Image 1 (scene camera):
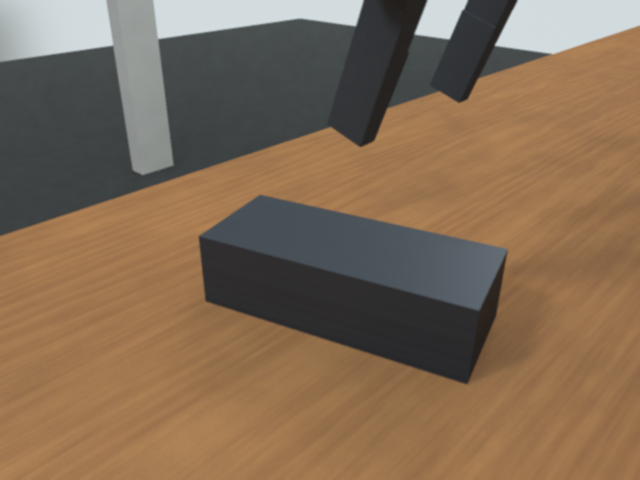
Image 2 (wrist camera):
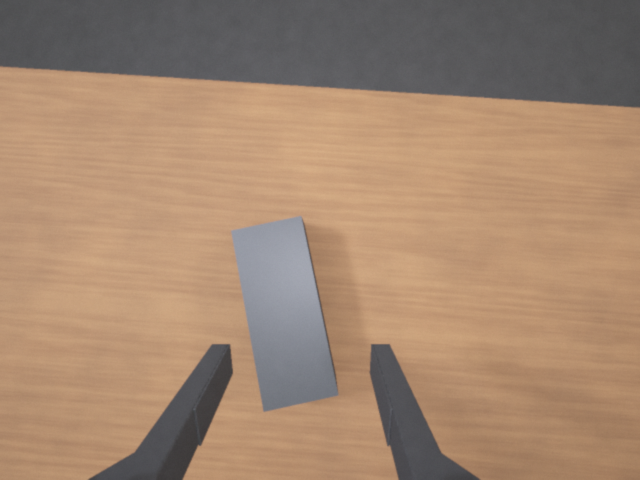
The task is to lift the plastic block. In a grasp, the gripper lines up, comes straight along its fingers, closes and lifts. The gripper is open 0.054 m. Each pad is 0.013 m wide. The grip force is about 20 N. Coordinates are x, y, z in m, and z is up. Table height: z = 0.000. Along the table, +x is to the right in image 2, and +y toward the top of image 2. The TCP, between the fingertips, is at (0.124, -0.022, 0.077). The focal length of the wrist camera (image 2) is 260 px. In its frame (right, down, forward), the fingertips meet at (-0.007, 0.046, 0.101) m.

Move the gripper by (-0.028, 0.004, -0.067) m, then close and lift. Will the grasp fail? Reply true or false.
true
